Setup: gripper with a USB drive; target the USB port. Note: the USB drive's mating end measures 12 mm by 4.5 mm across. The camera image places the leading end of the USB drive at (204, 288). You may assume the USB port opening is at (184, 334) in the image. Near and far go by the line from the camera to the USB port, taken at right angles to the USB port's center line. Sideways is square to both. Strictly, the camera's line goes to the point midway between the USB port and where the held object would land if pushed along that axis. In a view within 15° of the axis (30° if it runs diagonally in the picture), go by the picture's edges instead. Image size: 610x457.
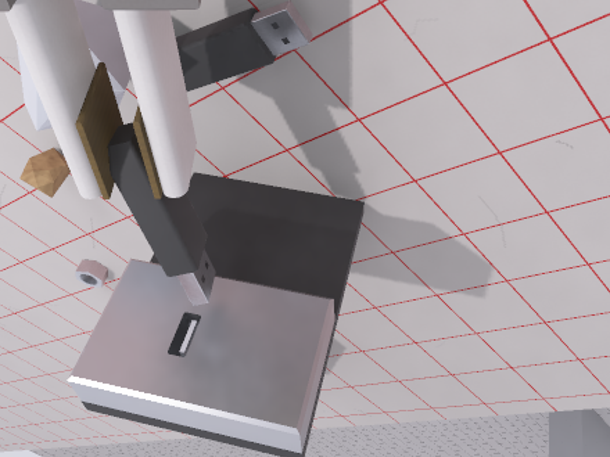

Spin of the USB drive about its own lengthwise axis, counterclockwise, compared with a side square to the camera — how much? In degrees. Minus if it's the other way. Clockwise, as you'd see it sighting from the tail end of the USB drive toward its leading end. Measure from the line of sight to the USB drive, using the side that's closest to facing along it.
-28
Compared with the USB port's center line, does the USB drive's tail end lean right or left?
left
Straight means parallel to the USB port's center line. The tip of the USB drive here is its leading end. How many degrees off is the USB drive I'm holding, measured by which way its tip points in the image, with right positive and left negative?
8°
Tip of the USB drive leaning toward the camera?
Yes
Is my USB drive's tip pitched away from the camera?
No.
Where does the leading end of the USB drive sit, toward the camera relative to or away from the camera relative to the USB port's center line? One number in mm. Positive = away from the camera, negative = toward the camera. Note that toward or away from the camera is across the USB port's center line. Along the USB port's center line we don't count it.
5.0
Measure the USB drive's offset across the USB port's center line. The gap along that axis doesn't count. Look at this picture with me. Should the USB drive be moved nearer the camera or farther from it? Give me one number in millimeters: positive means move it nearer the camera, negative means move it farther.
+5.0 mm
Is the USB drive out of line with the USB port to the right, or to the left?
right
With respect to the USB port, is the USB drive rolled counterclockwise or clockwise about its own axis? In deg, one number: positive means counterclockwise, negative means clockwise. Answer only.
14
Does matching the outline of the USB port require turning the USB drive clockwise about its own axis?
yes
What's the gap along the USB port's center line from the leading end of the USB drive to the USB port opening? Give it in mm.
10.3 mm
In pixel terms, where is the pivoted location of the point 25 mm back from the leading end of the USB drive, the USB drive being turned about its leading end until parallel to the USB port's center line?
(189, 234)
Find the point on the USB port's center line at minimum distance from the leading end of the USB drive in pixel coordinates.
(178, 315)
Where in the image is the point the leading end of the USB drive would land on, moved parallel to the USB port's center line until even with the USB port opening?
(210, 307)
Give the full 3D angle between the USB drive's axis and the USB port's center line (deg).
21 degrees
